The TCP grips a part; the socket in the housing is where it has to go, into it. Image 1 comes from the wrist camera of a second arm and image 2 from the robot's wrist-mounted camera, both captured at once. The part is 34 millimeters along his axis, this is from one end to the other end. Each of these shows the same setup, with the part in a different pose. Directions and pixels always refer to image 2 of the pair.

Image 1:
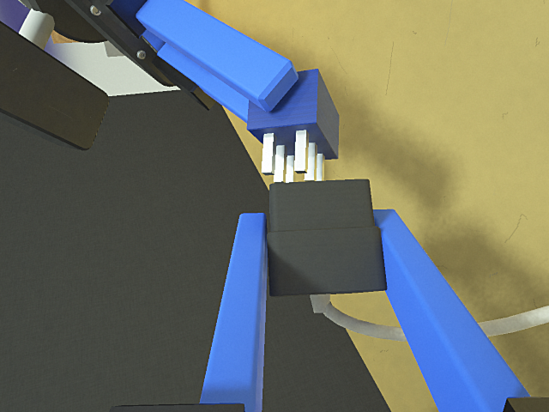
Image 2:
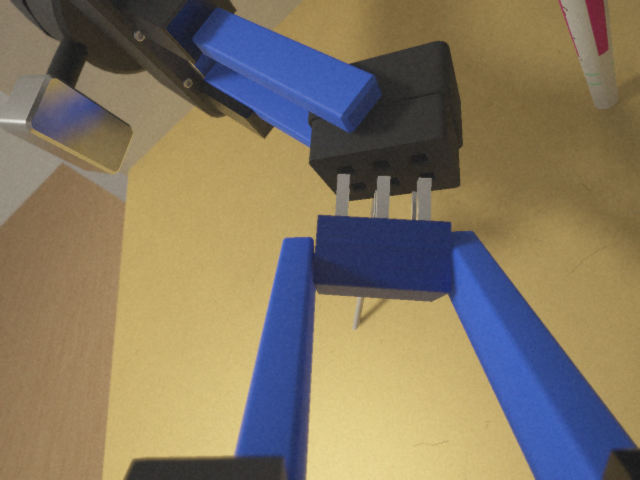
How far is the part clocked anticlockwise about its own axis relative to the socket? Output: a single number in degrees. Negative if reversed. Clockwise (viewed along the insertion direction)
-21.2

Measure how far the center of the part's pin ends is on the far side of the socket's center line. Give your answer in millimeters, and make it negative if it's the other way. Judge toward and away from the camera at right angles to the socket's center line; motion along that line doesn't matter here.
-6.0
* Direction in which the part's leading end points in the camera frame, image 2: [0.07, -0.97, 0.23]
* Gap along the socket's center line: 7.2 mm

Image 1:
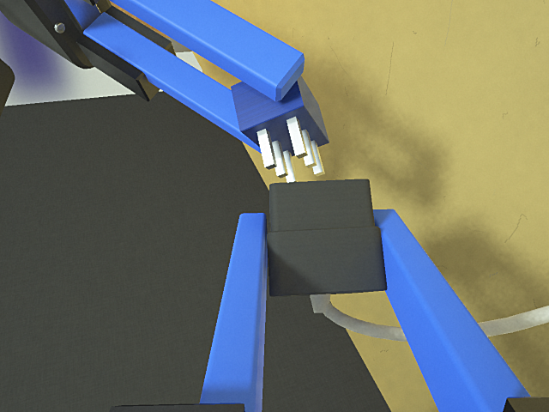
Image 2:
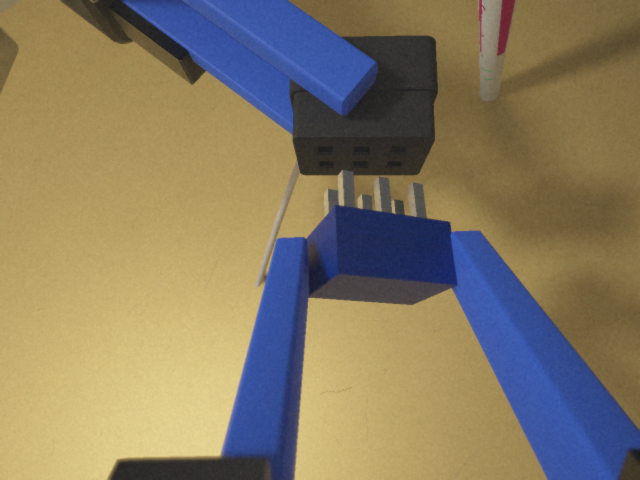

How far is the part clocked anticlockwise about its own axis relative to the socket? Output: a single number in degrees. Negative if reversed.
-22.7

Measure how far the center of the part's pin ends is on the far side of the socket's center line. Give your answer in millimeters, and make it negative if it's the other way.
-4.5
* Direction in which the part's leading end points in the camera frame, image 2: [-0.02, -0.93, 0.38]
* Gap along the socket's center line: 12.7 mm
